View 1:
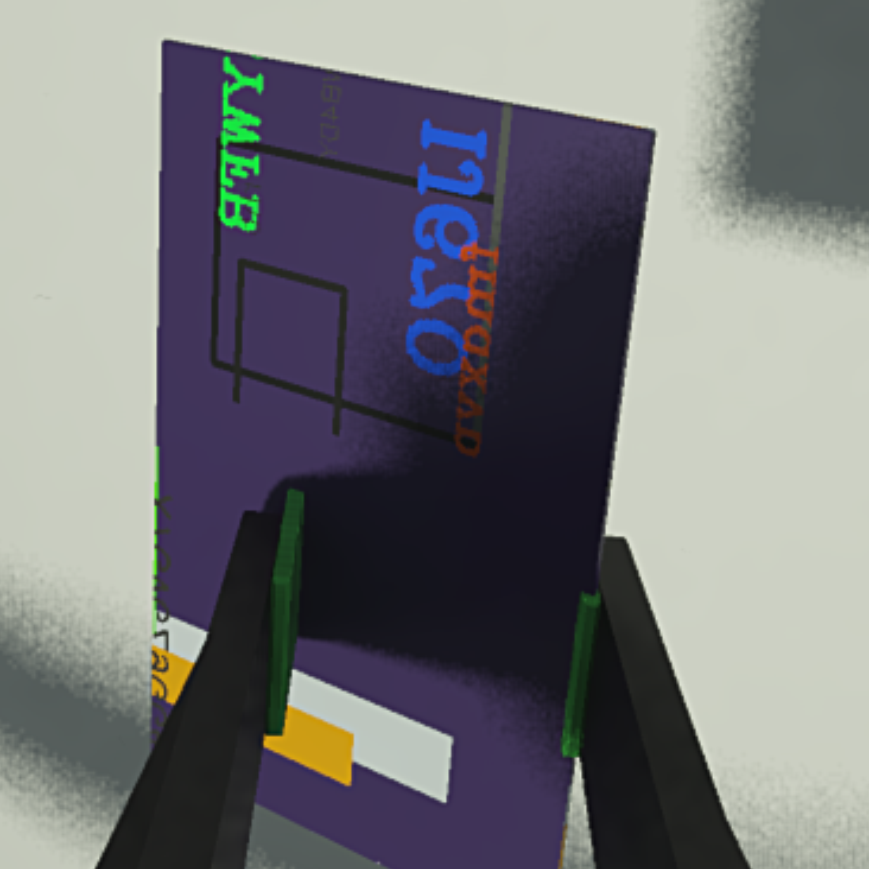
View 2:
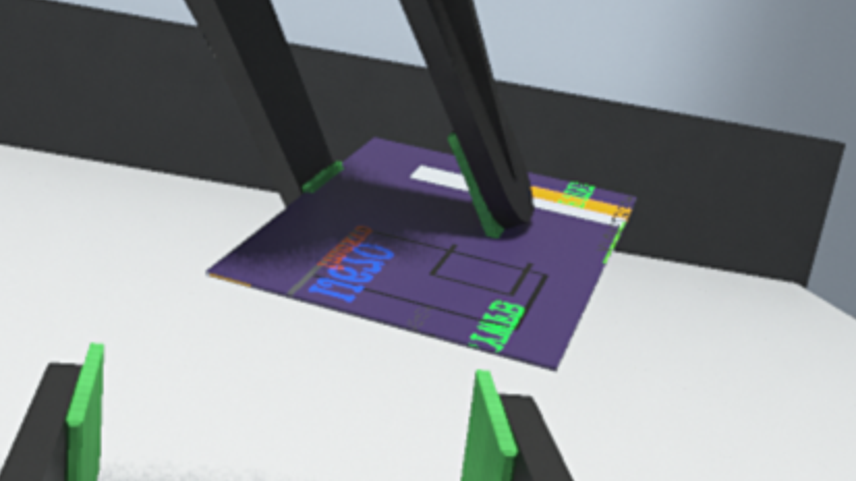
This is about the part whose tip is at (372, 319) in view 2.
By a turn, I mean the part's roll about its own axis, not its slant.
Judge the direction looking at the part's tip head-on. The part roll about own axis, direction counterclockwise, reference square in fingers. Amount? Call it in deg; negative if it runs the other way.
-32
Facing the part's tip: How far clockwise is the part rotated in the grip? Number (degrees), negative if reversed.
32
